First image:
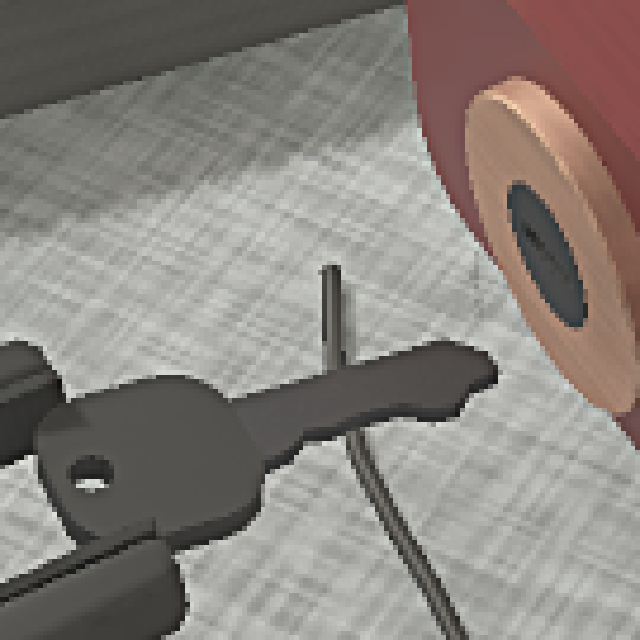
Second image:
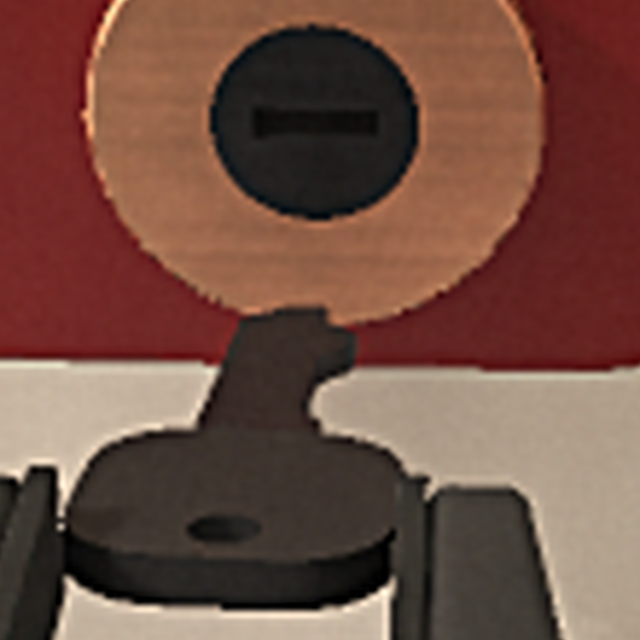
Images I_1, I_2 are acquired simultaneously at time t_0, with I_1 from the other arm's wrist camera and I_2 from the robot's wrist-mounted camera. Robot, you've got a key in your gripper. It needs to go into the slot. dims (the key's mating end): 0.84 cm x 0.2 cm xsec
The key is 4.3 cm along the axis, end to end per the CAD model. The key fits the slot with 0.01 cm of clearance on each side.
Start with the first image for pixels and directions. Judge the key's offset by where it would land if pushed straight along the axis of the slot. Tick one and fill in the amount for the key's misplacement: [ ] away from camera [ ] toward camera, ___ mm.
Away from camera, 9.3 mm
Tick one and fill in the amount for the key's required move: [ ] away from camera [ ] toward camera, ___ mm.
Toward camera, 9.3 mm
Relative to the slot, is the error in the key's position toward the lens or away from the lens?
Away from the lens
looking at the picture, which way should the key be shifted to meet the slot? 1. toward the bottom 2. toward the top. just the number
2
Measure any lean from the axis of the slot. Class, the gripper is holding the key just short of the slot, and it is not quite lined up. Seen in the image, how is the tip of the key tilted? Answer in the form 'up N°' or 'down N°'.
down 8°
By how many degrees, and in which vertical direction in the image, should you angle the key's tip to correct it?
8° up
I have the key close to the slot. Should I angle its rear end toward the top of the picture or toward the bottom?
Bottom
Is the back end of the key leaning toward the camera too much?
Yes
